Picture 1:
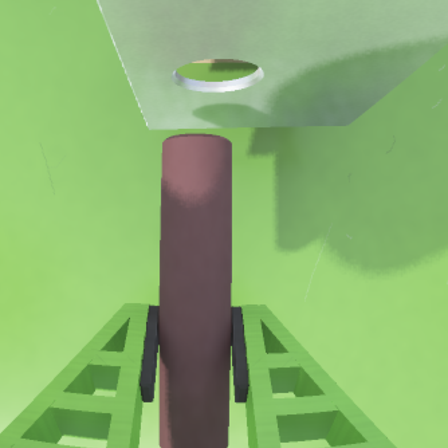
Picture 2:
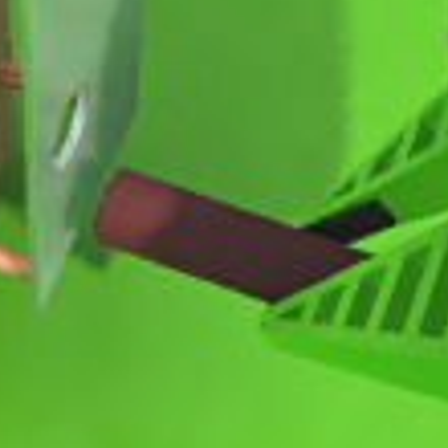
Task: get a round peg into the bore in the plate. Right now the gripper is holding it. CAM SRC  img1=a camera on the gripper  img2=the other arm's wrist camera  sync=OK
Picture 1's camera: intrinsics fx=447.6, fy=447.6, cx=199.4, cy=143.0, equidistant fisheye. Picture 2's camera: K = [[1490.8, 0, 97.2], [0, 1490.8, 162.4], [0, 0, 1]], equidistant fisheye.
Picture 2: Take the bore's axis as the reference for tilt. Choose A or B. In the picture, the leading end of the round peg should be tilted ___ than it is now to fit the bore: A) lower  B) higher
A
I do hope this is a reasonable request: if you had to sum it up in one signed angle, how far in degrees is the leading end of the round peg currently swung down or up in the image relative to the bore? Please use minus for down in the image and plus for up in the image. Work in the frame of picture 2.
+2°
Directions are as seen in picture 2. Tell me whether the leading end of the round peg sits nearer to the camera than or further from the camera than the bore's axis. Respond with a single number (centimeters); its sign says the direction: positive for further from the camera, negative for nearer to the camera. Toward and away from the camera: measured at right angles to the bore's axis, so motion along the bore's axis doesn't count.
0.98
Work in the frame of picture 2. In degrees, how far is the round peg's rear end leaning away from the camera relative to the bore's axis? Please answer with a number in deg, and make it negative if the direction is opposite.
-1
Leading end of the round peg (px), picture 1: [197, 140]
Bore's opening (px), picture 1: [217, 76]
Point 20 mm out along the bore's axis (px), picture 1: [221, 183]
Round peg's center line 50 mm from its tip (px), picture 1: [194, 374]
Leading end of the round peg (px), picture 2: [107, 203]
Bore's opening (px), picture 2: [72, 124]
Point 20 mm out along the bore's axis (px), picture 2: [176, 156]
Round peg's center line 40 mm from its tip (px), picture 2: [309, 274]
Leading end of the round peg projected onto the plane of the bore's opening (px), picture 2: [64, 190]
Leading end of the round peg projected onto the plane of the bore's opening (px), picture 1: [196, 101]
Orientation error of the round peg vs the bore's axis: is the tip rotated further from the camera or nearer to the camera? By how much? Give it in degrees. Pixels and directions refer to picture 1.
0°
